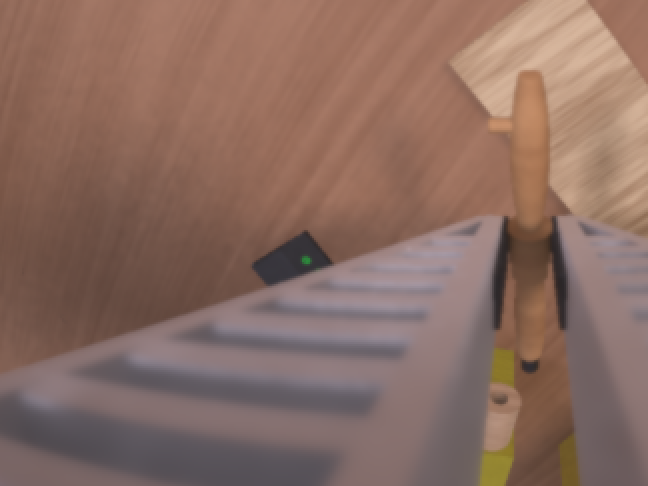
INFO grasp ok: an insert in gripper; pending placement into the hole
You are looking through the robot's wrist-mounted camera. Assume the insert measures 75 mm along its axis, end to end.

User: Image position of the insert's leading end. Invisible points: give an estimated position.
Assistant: [529, 366]
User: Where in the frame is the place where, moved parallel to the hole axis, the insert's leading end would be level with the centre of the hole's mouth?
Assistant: [516, 411]
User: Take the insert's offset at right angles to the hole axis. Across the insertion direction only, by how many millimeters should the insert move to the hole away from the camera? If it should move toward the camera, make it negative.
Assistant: +3 mm
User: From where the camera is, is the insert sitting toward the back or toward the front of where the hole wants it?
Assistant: front
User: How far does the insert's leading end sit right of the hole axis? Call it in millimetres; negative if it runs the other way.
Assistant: 5
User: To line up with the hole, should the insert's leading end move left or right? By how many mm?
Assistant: Left, 5 mm
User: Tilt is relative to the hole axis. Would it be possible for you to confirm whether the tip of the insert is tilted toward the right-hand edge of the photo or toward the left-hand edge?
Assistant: It is tilted toward the right-hand edge.
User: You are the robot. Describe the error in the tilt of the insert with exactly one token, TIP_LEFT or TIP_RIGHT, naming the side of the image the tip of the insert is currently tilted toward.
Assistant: TIP_RIGHT
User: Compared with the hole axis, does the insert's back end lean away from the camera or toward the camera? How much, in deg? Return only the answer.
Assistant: Toward, 13 deg
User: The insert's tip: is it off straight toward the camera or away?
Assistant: Away, by 13°.
